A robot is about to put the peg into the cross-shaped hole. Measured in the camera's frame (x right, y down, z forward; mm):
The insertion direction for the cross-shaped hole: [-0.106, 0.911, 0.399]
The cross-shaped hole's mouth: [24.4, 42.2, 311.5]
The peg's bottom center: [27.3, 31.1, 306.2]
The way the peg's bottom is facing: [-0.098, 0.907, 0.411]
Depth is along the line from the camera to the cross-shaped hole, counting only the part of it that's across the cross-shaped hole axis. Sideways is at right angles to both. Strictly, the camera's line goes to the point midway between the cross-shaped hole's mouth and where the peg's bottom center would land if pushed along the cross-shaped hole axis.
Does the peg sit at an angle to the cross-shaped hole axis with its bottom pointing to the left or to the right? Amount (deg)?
0°
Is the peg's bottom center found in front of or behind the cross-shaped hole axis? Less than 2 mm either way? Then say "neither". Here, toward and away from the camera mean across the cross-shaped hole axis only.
neither
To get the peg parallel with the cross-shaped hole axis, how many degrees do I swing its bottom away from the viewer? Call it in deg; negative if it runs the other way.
-1
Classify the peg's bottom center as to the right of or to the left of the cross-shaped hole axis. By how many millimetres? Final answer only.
Right, 2 mm
